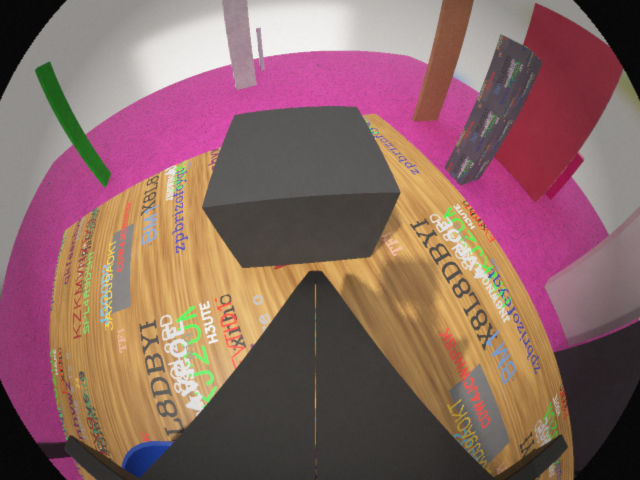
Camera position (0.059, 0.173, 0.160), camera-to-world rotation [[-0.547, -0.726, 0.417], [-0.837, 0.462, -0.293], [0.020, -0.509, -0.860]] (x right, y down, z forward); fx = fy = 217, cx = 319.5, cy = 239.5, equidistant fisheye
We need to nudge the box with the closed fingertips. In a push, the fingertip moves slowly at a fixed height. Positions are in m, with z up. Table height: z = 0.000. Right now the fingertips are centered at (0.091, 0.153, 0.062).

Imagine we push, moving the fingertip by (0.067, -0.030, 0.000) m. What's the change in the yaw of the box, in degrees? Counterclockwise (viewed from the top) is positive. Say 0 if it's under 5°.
0

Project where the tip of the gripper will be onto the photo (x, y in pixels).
(300, 172)

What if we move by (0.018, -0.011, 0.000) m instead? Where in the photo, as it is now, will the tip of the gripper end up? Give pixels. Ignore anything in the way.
(315, 237)

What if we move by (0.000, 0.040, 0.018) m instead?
(230, 307)
